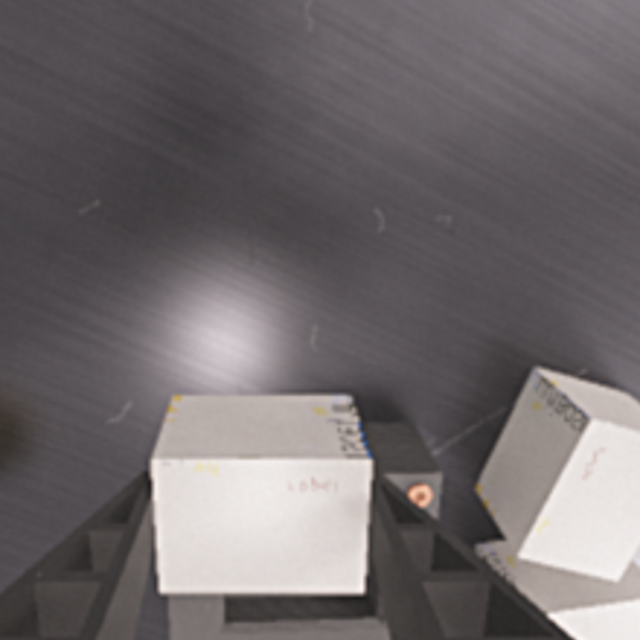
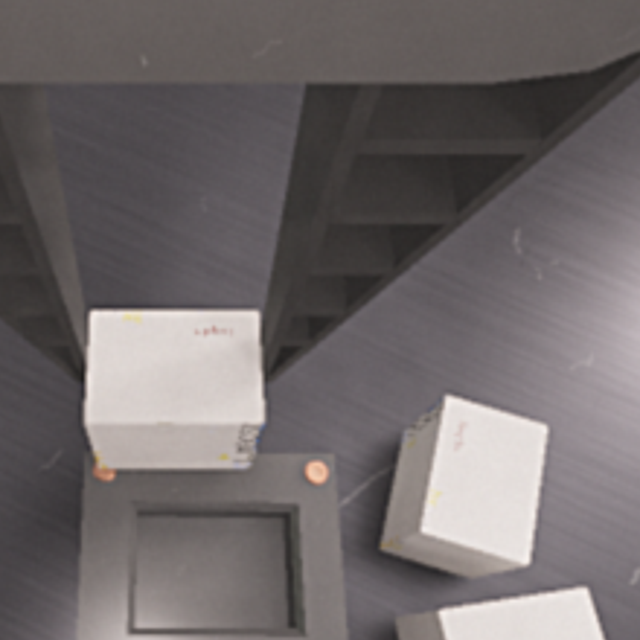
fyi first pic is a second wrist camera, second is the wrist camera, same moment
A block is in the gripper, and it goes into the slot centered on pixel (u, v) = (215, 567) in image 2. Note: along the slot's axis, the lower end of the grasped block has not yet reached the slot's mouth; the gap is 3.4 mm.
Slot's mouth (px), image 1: (303, 580)
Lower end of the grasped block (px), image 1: (261, 453)
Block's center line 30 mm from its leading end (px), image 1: (261, 518)
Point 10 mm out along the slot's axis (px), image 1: (307, 605)
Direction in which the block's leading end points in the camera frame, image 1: [0.00, -0.36, 0.93]
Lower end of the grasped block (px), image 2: (174, 418)
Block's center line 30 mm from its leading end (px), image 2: (174, 371)
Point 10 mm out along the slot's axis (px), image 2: (220, 562)
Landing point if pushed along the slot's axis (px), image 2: (173, 422)
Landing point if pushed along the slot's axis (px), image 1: (261, 446)
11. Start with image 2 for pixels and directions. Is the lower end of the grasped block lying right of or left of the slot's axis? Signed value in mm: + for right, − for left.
-10.9
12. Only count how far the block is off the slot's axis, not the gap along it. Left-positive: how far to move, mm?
-10.9 mm
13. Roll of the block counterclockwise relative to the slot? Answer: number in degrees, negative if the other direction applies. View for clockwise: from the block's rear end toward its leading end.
0
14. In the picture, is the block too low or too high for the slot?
It's too high in the picture.
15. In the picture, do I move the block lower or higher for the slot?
Move it lower in the picture.
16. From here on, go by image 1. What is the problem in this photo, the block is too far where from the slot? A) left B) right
A
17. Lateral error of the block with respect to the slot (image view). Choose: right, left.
Left
